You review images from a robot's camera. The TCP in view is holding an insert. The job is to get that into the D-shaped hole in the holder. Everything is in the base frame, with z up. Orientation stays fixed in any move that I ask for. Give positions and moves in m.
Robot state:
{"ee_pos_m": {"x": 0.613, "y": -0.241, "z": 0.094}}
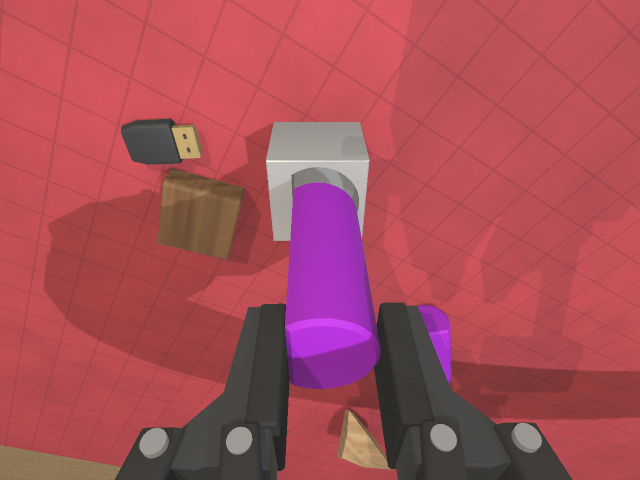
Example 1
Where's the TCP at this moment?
{"x": 0.613, "y": -0.241, "z": 0.094}

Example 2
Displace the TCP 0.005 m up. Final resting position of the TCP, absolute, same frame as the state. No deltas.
{"x": 0.613, "y": -0.241, "z": 0.099}
